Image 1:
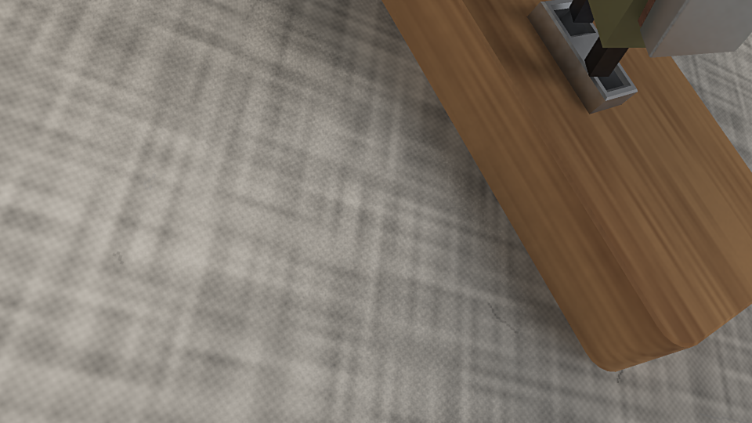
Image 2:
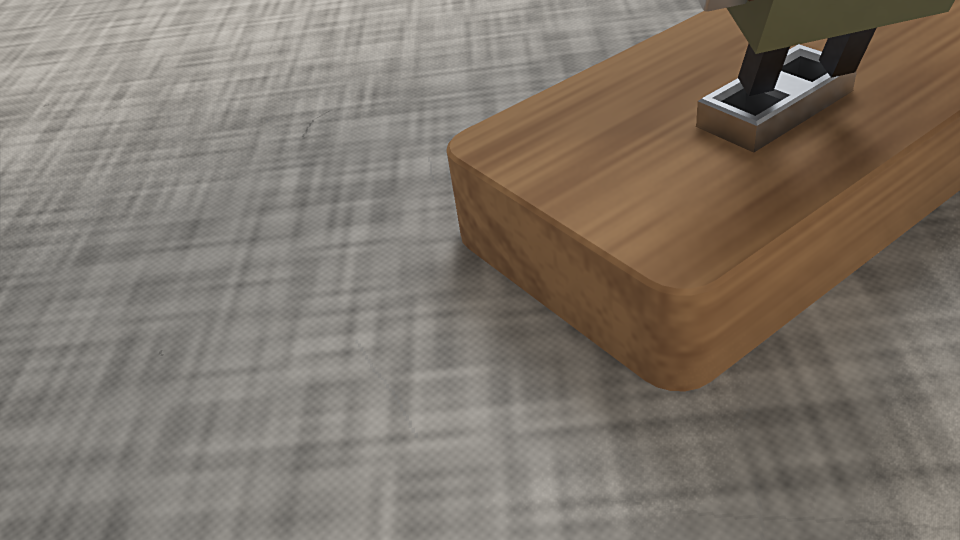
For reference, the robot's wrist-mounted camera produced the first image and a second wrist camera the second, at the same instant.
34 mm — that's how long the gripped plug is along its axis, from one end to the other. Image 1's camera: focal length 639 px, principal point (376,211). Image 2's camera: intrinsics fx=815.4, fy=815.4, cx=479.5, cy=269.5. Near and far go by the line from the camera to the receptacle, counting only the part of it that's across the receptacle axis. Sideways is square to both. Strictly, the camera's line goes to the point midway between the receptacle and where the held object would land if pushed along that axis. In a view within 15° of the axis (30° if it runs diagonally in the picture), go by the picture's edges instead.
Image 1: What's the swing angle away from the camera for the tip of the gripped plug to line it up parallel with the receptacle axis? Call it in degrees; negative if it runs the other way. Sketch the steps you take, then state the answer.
If it were straight, the gripped plug would be seen about 60° from end-on
It's seen about 47° from end-on
Its rear end leans 60 - 47 = 13° towards the camera, so its tip points away from the camera
Final answer: -13
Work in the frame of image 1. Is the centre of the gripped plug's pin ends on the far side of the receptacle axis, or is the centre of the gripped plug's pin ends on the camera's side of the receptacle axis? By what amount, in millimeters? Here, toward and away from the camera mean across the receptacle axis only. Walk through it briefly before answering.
Image 1: tip at (588,41), receptacle at (590,45)
Image 2: tip at (796,75), receptacle at (779,80)
Let g be the gap along the axis, d the offset away from image 1's camera, and s the offset downward in image 1
s ≈ -0.8 mm
In image 1 it looks 0.2 mm out along the axis: 0.86 g + 0.5 d = 0.2
In image 2 it looks 2.1 mm across the axis (right is positive): -0.97 d + 0.25 s = 2.1
Solving: g = 1.6 mm, d = -2.4 mm
Final answer: 2.4 mm to the camera's side
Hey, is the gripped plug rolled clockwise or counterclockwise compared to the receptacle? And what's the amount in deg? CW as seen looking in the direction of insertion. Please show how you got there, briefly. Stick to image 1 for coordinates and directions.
Across its tip, its midline runs from (578,41) to (597,41)
Matched to the receptacle, that would run from (580,44) to (596,37)
So it's rolled about 24° clockwise
Final answer: 24 degrees clockwise
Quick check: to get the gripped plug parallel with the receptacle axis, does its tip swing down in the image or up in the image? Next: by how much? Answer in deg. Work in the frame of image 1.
12 degrees up
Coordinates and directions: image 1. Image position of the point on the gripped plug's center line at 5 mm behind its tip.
(600,21)
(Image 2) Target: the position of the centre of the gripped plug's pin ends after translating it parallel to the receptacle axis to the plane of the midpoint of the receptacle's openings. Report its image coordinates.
(794,86)
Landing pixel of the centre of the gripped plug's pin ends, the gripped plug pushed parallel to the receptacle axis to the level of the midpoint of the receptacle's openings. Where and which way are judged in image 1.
(582,47)
